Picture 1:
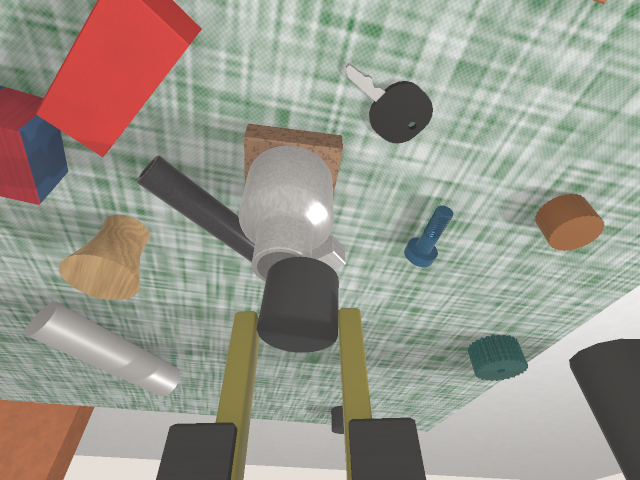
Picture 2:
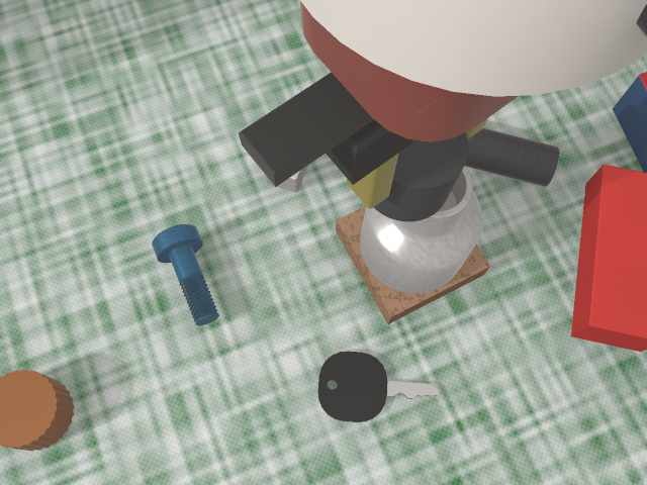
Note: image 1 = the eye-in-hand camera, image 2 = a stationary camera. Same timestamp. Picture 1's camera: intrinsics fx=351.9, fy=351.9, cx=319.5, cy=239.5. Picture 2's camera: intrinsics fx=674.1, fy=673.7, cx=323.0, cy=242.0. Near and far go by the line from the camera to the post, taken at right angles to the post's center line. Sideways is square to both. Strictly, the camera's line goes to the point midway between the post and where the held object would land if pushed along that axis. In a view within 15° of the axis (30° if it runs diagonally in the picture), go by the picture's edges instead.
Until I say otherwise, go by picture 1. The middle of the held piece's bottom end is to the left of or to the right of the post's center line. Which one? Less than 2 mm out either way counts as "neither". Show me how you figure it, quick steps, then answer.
Leading end at (302, 280), post at (281, 268)
Gap along the axis ≈ 0.8 mm
Pushed straight on, it lands at (302, 278)
Its miss has a component of 21.9 px to the right
Scale that way ≈ 2.52 px/mm
Offset = 21.9 / 2.52 = 8.7 mm
Final answer: Right
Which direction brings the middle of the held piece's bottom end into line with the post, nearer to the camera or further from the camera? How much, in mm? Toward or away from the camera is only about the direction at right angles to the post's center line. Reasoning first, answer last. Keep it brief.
Picture 1: leading end at (302, 280), post at (281, 268)
Picture 2: leading end at (405, 180), post at (436, 183)
Let g be the gap along the axis, d the offset away from picture 1's camera, and s the offset to the right in picture 1
s ≈ 8.7 mm
In picture 1 it looks 3.8 mm out along the axis: 0.77 g + 0.63 d - 0.03 s = 3.8
In picture 2 it looks -9.6 mm across the axis (right is positive): -0.79 d - 0.61 s = -9.6
Solving: g = 0.8 mm, d = 5.4 mm
Final answer: Nearer, 5.4 mm
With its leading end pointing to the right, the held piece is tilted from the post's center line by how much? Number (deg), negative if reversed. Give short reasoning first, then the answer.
Leading end at (302, 280)
20 mm back along its center line: (298, 323)
If it were straight, that would be at (300, 323)
The difference has a component of 2.5 px to the left
At about 2.76 px/mm, that's 2.5 / 2.76 = 0.9 mm
Its rear end leans asin(0.9 / 20) = 3° that way, so its leading end points to the right
Final answer: 3
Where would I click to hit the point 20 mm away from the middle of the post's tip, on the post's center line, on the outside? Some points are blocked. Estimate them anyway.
(277, 312)
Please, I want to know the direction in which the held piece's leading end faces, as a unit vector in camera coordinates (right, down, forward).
[0.05, -0.72, 0.70]
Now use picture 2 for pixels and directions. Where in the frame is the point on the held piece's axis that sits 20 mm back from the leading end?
(416, 150)
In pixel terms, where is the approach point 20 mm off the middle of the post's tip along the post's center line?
(448, 154)
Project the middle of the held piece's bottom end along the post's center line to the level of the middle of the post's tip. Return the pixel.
(405, 182)
